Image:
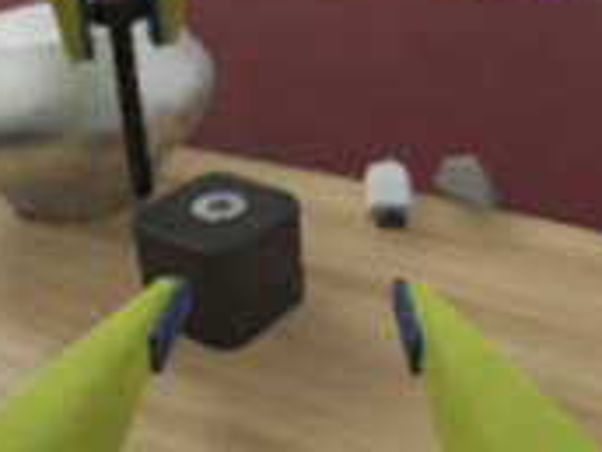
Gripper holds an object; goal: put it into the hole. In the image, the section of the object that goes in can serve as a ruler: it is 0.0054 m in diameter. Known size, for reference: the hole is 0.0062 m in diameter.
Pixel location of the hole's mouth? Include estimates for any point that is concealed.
(219, 205)
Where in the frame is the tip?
(144, 199)
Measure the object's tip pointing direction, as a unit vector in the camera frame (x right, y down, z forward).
[0.03, 0.84, 0.55]
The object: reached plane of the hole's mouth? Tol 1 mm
Yes
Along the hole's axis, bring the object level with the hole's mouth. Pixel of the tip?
(144, 199)
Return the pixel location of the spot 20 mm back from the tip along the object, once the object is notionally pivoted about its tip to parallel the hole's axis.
(132, 120)
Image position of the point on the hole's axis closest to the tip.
(219, 205)
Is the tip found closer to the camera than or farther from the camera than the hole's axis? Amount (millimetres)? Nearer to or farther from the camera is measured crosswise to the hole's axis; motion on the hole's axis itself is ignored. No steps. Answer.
8.4 mm farther
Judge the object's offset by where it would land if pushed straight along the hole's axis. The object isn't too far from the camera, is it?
Yes, it is.
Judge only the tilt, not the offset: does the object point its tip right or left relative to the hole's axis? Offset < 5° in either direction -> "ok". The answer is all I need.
ok
